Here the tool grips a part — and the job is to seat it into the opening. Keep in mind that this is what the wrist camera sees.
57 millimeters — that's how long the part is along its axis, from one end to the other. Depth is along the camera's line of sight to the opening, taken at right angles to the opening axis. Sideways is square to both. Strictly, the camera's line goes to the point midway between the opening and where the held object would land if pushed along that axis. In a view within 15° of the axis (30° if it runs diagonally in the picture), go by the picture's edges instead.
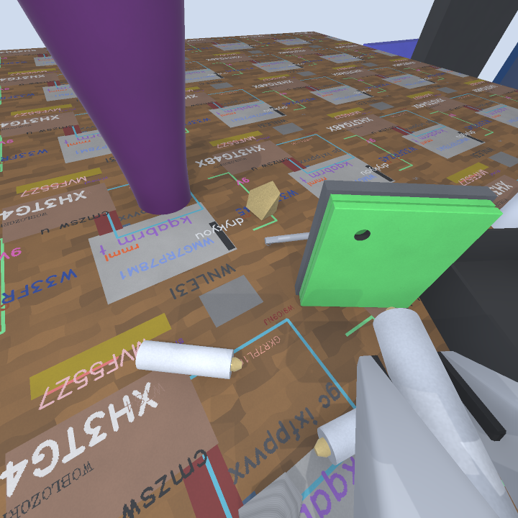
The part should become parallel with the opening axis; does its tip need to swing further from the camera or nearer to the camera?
Nearer

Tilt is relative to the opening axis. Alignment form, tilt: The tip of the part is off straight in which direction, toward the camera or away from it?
The tip is off straight by 13° away from the camera.

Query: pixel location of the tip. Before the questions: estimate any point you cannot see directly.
(390, 309)

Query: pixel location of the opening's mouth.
(362, 235)

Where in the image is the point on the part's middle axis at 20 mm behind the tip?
(409, 357)

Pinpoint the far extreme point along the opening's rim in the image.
(364, 240)

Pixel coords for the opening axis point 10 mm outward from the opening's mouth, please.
(368, 250)

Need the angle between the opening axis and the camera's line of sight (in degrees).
49

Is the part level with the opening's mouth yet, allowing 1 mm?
No

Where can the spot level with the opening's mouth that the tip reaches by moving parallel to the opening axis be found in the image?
(362, 235)

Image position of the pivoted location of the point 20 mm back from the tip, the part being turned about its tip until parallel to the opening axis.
(411, 363)

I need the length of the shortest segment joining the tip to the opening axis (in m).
0.000

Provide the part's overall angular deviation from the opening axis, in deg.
13
